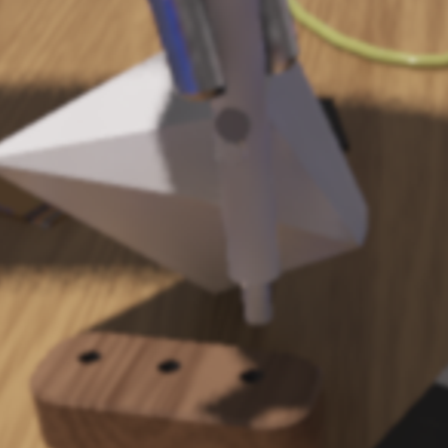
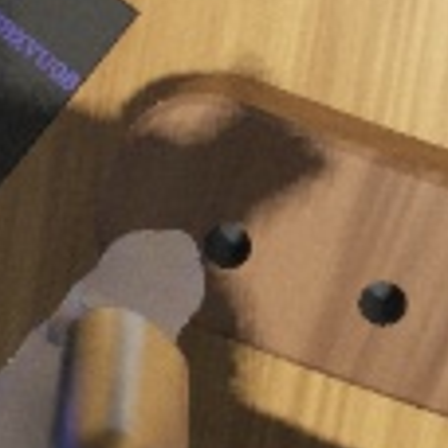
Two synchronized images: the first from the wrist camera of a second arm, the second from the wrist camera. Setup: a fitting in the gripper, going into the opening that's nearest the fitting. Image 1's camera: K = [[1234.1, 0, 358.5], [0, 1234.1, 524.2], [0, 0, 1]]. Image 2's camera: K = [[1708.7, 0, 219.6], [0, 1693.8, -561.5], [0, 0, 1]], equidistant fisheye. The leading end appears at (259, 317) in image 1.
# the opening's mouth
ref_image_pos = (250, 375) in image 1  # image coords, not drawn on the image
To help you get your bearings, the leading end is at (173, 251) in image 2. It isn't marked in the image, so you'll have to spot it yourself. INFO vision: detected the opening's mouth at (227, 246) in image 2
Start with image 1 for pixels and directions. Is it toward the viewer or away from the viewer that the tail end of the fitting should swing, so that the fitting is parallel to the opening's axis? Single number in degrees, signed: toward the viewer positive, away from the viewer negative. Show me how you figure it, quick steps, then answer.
If it were straight, the fitting would be seen about 58° from end-on
It's seen about 59° from end-on
Its tail end leans 59 - 58 = 1° away from the viewer, so its leading end points toward the viewer
Final answer: 1
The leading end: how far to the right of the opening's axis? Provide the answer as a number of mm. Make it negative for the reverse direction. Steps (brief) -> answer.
Leading end at (259, 317), opening at (250, 375)
Gap along the axis ≈ 17.3 mm
Pushed straight in, it lands at (264, 384)
Its miss has a component of 13.3 px to the right
Scale that way ≈ 4.49 px/mm
Offset = 13.3 / 4.49 = 3.0 mm
Final answer: 3.0
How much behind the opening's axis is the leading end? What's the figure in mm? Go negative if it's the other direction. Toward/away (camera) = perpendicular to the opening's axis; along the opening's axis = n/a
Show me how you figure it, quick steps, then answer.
Image 1: leading end at (259, 317), opening at (250, 375)
Image 2: leading end at (173, 251), opening at (227, 246)
Let g be the gap along the axis, d the offset away from image 1's camera, and s the offset to the right in image 1
s ≈ 3.0 mm
In image 1 it looks 12.1 mm out along the axis: 0.82 g + 0.57 d = 12.1
In image 2 it looks 3.7 mm out along the axis: 0.31 g + 0.81 d + 0.49 s = 3.7
Solving: g = 17.5 mm, d = -3.9 mm
Final answer: -3.9
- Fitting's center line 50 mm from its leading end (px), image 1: (237, 85)
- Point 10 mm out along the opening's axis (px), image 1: (247, 338)
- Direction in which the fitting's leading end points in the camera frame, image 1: [0.03, 0.76, 0.65]
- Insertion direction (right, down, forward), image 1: [0.02, 0.75, 0.66]
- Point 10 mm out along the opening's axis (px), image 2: (212, 268)
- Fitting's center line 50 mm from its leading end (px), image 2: (48, 413)
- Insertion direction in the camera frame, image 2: [0.17, 0.20, 0.96]
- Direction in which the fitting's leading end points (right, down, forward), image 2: [0.17, 0.19, 0.97]
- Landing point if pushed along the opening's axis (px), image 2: (203, 214)
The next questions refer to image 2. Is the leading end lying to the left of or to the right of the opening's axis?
Left
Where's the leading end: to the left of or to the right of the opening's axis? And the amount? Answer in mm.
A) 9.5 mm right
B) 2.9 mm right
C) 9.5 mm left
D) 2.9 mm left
D
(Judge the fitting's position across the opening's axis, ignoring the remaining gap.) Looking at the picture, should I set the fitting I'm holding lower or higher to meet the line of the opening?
lower
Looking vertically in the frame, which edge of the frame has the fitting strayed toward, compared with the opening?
The top edge
